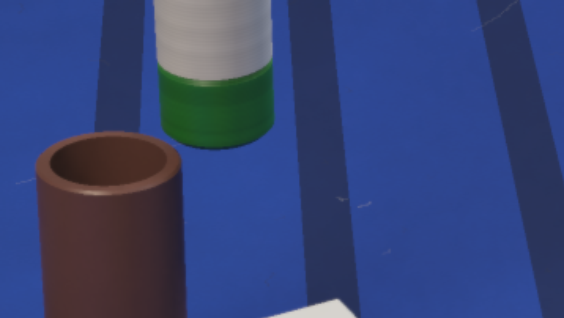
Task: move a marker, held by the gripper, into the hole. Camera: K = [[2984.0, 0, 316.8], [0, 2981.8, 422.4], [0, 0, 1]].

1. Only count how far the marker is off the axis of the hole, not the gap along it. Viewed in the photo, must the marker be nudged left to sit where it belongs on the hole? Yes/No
Yes

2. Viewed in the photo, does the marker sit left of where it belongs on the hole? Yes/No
No

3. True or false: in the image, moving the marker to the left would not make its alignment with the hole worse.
True

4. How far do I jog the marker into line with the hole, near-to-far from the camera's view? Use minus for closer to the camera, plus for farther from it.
-4.8 mm

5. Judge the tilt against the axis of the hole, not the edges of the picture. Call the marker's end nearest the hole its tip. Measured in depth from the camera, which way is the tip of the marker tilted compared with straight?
Away from the camera

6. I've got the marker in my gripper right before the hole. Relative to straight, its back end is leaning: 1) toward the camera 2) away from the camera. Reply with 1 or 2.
1
